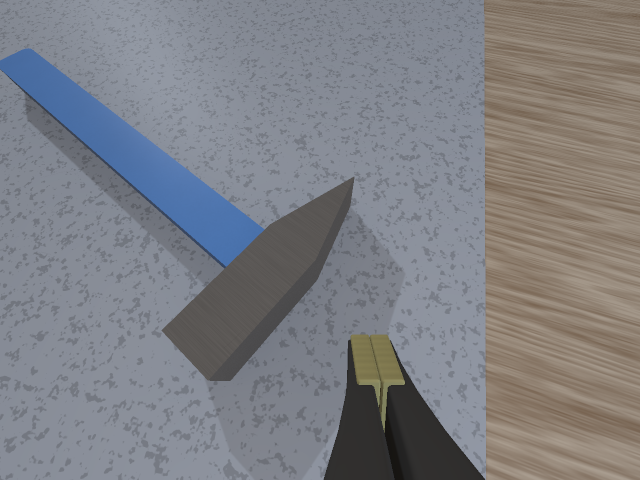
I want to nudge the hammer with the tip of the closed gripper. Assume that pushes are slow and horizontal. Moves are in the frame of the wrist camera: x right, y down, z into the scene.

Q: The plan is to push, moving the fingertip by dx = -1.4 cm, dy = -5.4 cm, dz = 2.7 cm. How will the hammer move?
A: It slides, and turns counterclockwise by about 15° (seen from above).

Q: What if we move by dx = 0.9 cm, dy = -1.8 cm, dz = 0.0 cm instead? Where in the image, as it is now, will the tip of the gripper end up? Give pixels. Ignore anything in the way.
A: [394, 306]

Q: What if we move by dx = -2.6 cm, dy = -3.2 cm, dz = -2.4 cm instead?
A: [283, 275]

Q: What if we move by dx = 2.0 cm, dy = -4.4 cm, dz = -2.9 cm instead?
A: [469, 228]
